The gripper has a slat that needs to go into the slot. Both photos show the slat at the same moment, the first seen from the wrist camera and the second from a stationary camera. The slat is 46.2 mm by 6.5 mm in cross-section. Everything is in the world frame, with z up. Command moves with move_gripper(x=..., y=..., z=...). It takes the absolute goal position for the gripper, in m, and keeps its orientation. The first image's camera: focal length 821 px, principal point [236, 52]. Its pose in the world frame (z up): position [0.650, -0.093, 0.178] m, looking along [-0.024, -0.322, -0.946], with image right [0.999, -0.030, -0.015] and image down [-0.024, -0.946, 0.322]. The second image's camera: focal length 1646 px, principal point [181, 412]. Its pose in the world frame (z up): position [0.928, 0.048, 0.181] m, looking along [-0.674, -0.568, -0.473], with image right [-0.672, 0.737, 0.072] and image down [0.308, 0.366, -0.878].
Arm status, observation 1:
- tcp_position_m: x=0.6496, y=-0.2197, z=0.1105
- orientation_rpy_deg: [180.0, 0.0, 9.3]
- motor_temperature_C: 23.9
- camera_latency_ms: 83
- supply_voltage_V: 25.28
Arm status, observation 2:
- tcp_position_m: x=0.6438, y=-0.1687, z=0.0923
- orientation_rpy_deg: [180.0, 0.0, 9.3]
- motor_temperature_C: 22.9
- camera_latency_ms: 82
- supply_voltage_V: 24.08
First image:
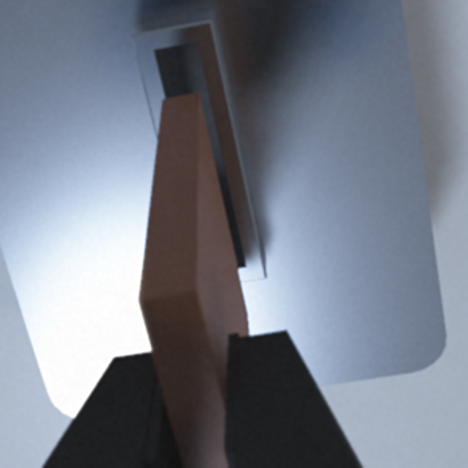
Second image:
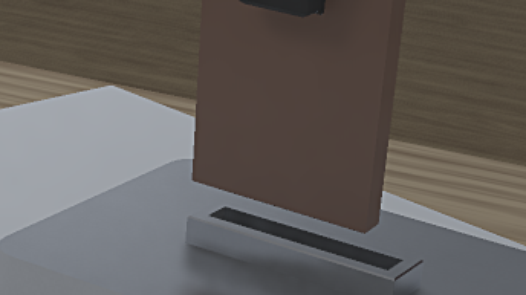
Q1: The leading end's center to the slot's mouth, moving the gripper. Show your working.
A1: Now at x=0.6438, y=-0.1687, z=0.0923
Move by x=-0.0010, y=0.0062, z=-0.0069
x: 0.6438 - 0.0010 = 0.6428
y: -0.1687 + 0.0062 = -0.1625
z: 0.0923 - 0.0069 = 0.0854
Answer: move_gripper(x=0.6428, y=-0.1625, z=0.0854)
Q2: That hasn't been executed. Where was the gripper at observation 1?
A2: x=0.6496, y=-0.2197, z=0.1105
